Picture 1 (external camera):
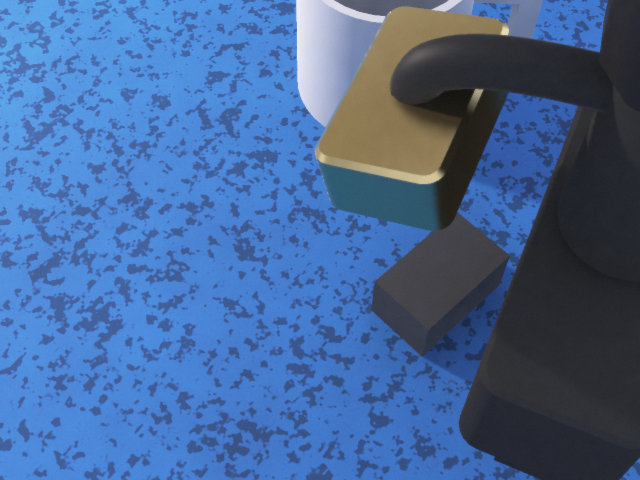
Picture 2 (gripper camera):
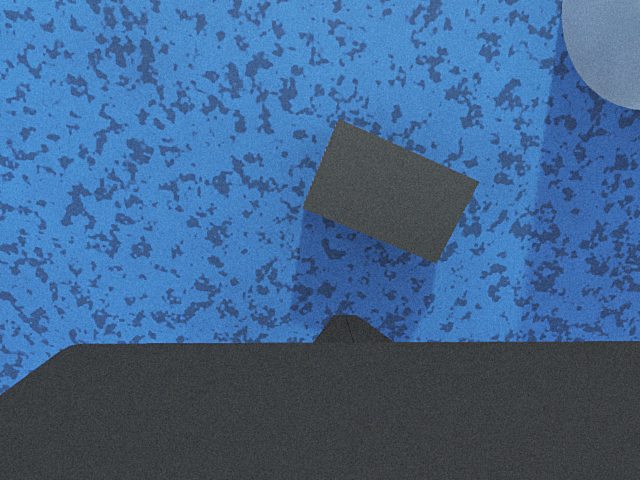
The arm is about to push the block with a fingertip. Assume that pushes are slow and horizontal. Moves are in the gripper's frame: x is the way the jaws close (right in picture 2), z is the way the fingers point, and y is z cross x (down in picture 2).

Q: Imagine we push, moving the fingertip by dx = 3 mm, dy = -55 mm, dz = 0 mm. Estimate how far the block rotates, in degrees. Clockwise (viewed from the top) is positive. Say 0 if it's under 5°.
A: 36

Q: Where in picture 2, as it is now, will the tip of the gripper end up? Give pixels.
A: [355, 178]

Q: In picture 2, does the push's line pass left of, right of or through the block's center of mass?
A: Left of it
